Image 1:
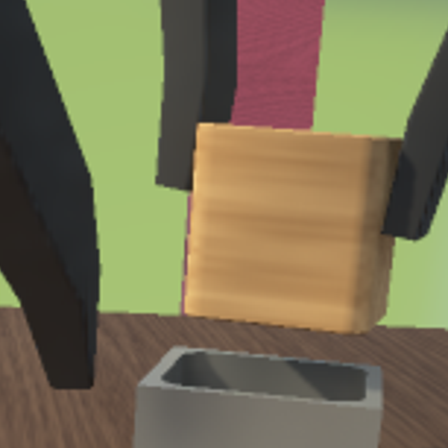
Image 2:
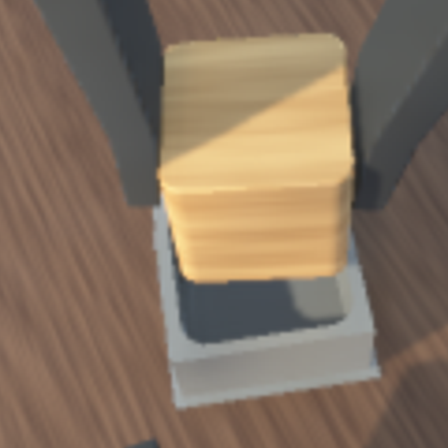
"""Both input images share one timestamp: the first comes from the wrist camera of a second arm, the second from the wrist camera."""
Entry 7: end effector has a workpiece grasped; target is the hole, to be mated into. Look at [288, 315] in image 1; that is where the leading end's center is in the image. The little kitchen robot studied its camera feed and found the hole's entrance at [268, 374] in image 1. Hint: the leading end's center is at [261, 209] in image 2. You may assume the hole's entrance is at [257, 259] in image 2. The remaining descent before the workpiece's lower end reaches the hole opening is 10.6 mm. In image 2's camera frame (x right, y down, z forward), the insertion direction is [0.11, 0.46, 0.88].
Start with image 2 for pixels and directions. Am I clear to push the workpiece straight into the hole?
No. Roll the workpiece 8 degrees counterclockwise, as seen from its rear end. Shift the workpiece 1.9 mm left and 5.7 mm toward the camera. Then guide it straight in.
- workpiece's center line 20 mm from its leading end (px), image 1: [299, 205]
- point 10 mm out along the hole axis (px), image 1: [273, 321]
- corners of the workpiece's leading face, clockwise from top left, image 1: [181, 316], [225, 296], [386, 314], [362, 336]
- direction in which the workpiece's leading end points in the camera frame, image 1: [-0.07, 0.95, 0.29]
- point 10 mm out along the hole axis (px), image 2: [254, 235]
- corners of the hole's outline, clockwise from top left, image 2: [164, 202], [325, 176], [358, 320], [183, 348]
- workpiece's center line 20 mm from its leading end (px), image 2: [257, 152]
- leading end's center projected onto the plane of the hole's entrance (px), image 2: [264, 235]
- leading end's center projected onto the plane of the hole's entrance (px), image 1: [283, 370]

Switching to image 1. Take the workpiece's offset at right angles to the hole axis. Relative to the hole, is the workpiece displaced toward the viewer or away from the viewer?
Away from the viewer

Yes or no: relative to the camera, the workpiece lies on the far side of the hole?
Yes
